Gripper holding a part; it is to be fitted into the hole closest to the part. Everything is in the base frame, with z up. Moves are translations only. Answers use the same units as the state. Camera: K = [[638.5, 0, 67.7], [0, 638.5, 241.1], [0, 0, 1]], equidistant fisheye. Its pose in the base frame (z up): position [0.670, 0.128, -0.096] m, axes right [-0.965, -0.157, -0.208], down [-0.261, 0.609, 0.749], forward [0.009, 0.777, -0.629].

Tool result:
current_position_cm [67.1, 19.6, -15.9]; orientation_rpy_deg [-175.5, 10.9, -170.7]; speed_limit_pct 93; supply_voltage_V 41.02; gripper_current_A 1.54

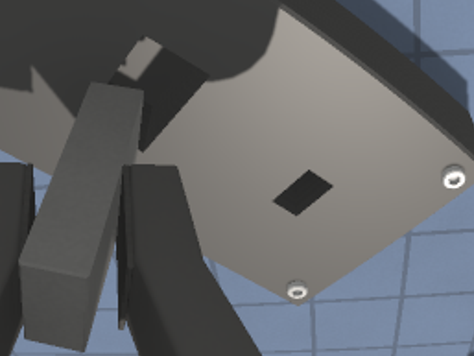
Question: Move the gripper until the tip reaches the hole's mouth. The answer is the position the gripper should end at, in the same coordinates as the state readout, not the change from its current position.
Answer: [66.8, 19.2, -16.4]
